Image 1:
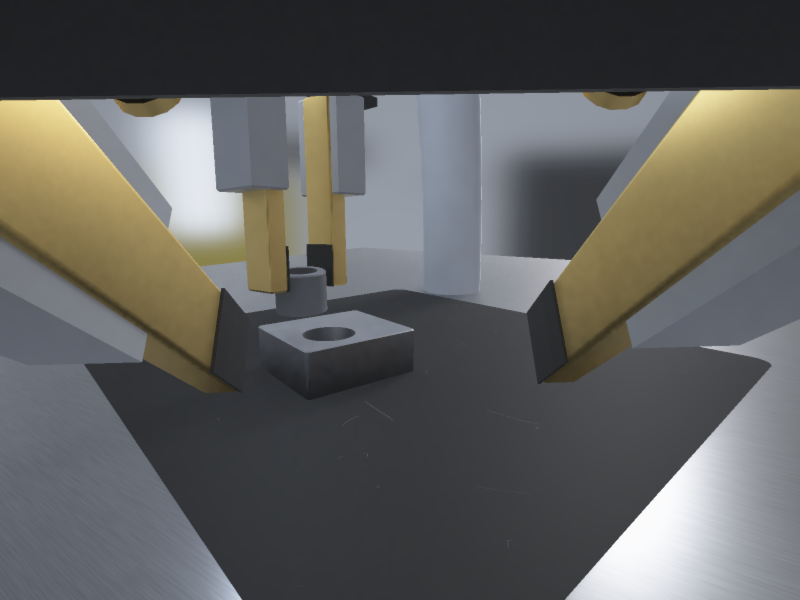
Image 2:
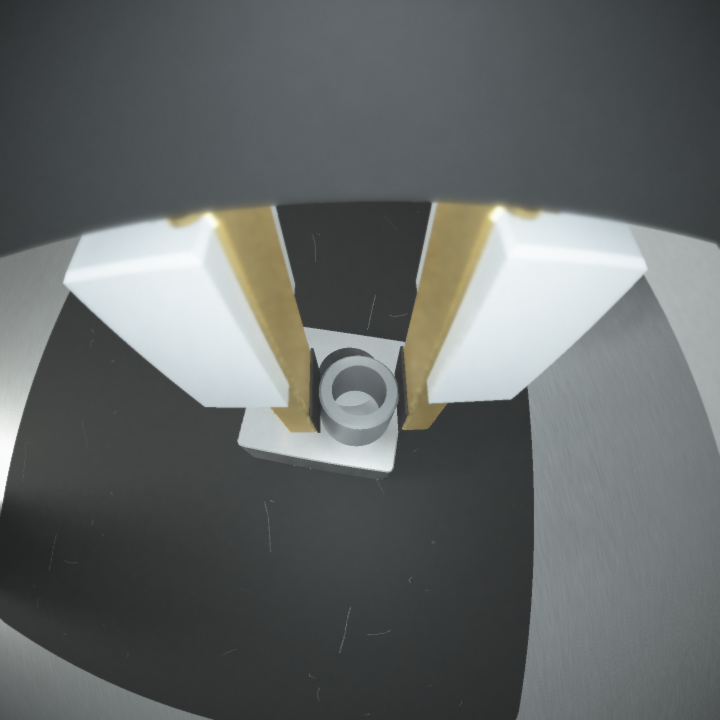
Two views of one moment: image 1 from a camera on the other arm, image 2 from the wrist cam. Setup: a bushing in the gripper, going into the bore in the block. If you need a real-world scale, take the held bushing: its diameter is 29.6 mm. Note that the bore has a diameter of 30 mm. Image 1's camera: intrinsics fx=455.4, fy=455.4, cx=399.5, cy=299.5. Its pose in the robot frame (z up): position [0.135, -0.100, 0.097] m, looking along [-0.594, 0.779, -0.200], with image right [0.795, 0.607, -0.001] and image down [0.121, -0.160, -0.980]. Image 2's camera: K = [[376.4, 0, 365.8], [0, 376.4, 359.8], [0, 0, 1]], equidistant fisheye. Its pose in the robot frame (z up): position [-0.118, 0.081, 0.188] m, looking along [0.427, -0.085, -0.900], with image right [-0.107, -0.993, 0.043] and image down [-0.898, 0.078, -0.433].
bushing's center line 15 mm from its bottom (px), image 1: [300, 284]
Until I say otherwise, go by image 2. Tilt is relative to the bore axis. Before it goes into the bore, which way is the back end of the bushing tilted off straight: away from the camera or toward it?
The back end is tilted 3.0° away from the camera.
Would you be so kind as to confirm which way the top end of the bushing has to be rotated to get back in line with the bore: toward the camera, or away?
Toward
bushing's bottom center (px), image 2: [355, 412]
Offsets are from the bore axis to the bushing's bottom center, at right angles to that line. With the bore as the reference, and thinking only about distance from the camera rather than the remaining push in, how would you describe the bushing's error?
Closer to the camera than the target
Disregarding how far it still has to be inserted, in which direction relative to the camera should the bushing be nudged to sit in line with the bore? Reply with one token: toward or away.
away
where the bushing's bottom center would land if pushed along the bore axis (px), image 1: [302, 327]
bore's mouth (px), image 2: [349, 375]
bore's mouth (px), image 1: [329, 333]
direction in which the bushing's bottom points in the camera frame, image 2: [-0.08, 0.48, 0.87]
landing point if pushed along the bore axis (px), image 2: [355, 420]
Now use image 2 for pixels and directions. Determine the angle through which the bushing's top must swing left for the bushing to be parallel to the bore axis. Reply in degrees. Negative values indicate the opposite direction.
+2.2
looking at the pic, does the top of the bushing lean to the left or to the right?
right
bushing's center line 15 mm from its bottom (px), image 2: [357, 398]
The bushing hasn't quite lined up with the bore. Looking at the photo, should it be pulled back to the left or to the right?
It should be pulled back to the left.
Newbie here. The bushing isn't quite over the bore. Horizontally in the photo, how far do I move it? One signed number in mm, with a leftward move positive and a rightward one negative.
+3.1 mm
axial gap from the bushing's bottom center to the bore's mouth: 11.1 mm
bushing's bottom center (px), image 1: [302, 309]
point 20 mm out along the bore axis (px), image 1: [327, 299]
